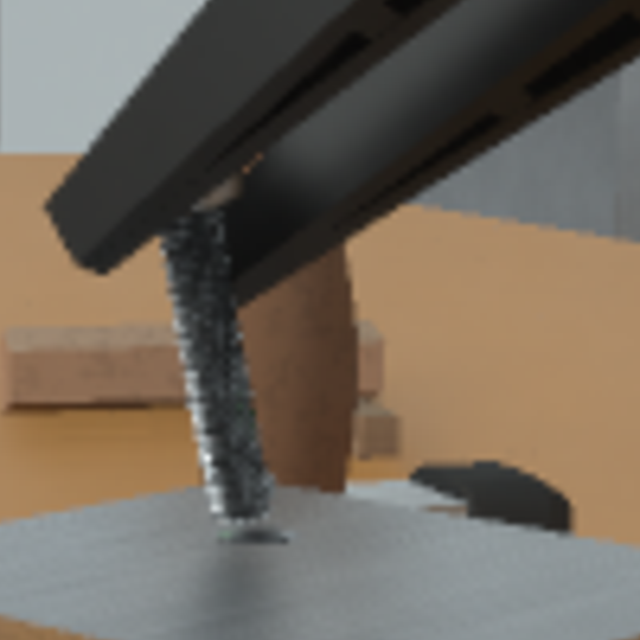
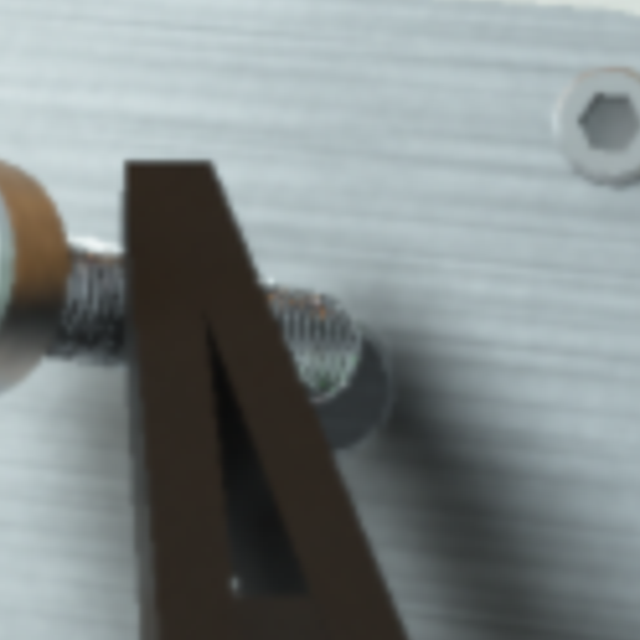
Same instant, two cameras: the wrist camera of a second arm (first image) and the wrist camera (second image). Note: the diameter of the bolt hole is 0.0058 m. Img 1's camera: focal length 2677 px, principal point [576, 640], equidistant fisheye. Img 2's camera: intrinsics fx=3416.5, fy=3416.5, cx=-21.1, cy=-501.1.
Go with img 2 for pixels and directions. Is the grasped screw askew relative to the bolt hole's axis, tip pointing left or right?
right

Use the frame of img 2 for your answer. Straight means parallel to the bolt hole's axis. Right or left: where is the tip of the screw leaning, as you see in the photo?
right

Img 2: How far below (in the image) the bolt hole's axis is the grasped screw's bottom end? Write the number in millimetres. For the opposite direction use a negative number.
-1.5

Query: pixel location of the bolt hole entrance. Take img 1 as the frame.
[257, 536]

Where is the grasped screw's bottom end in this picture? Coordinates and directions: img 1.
[242, 511]

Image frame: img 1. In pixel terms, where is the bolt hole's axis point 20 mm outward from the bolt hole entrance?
[260, 279]

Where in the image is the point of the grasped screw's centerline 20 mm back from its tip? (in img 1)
[197, 274]

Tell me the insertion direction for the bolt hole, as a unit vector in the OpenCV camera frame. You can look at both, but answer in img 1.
[-0.03, 0.97, 0.23]

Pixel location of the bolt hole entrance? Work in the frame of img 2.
[323, 385]

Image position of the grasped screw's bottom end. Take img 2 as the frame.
[314, 348]

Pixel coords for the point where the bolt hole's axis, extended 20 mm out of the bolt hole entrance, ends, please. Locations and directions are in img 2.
[220, 330]

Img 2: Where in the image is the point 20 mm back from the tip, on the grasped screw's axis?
[65, 297]

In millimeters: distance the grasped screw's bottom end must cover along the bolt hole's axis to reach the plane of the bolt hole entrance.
1.7 mm

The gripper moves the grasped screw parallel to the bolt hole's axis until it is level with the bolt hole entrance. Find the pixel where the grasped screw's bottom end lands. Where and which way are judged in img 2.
[322, 352]

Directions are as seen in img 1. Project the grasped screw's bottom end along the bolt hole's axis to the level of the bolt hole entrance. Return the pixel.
[242, 533]

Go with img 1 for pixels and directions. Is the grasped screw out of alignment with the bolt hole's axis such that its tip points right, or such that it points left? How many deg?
right, 10°

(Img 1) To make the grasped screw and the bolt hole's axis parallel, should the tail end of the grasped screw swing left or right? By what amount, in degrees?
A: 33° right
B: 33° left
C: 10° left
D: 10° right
D

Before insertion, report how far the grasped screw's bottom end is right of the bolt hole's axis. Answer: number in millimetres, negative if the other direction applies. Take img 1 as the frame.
-1.2

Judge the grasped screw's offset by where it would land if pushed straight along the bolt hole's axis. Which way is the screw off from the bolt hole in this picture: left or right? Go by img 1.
left
